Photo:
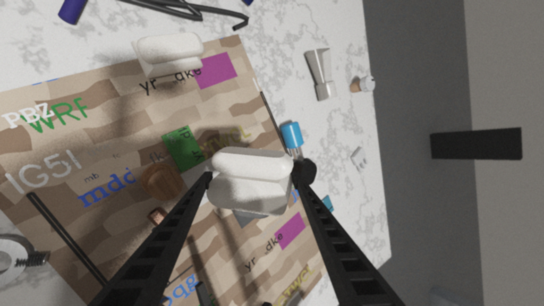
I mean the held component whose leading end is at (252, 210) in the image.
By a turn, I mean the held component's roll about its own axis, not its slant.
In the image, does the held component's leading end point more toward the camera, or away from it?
Away
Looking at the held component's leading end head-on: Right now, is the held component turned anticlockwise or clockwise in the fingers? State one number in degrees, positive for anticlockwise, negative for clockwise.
17
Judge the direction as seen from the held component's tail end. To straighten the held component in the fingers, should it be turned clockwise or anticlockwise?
Anticlockwise
